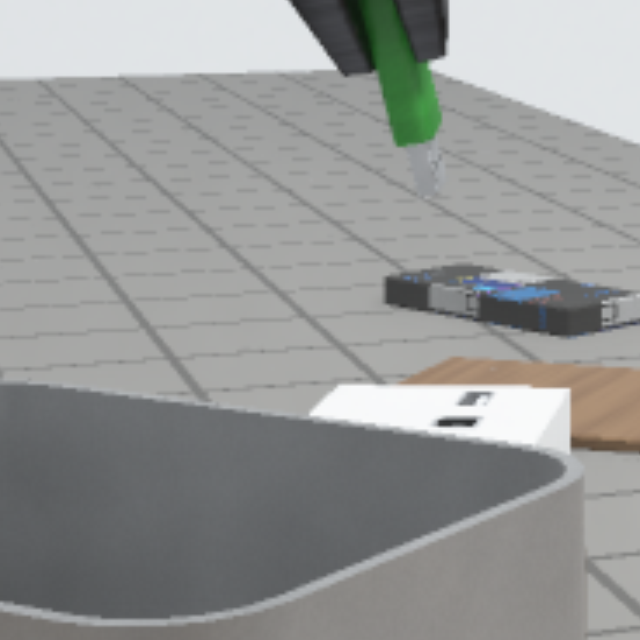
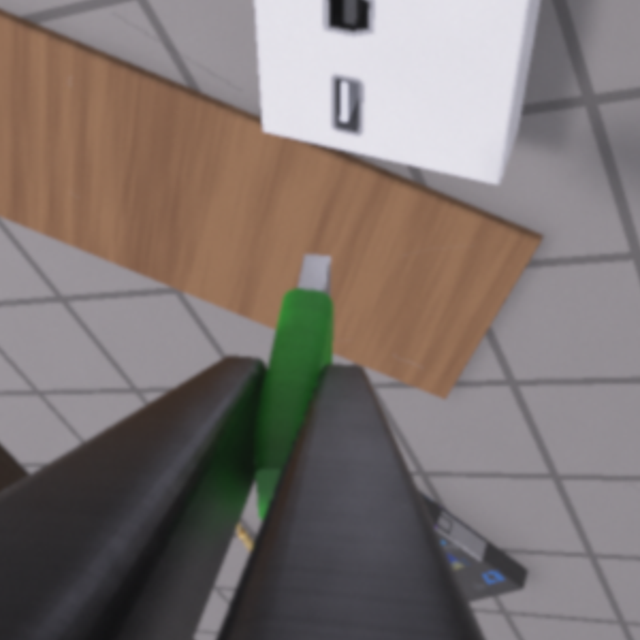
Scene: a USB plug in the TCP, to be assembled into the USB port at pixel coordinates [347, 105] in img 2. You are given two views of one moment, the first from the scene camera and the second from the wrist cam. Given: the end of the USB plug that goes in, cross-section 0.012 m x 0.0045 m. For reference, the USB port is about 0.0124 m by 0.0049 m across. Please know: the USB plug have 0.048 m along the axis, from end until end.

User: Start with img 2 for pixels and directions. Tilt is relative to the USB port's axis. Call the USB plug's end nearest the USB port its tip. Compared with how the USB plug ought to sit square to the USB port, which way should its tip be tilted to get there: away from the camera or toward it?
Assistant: Toward it
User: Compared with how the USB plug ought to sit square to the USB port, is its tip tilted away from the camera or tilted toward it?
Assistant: Away from the camera
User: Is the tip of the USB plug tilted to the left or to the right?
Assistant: The tip is tilted to the left.
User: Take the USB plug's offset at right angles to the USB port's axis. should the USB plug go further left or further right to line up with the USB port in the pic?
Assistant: further left
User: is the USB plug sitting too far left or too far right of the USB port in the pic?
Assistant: too far right
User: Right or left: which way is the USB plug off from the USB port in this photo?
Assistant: It's off to the right.
